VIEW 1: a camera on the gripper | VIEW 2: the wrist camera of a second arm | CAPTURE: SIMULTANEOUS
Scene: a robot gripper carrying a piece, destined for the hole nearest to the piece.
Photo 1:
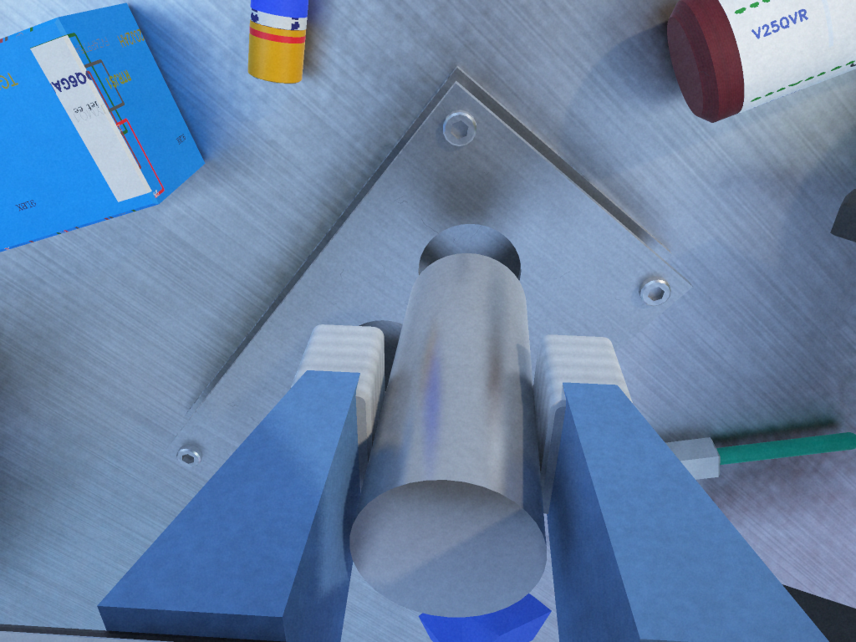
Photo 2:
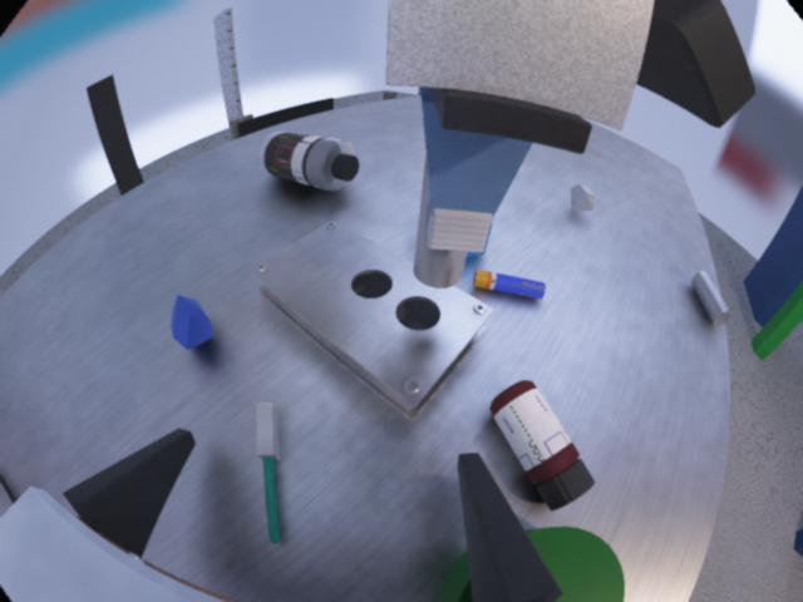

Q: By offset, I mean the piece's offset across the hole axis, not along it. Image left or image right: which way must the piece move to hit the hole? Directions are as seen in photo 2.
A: Image left
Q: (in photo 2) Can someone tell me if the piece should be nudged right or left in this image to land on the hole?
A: It should be nudged left.
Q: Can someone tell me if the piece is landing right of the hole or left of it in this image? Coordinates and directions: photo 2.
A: It's landing right of it.
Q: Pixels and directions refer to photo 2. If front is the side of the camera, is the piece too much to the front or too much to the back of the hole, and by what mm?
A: Too much to the back, 1.5 mm.
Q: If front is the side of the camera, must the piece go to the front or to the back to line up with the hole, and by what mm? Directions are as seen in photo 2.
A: To the front, 1.5 mm.
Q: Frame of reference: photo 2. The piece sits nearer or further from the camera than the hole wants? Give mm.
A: Further, 1.5 mm.
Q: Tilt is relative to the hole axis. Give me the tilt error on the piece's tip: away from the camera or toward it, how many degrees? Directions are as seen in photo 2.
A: Toward the camera, 2.4°
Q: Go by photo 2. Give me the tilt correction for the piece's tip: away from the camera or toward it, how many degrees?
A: Away from the camera, 2.4°
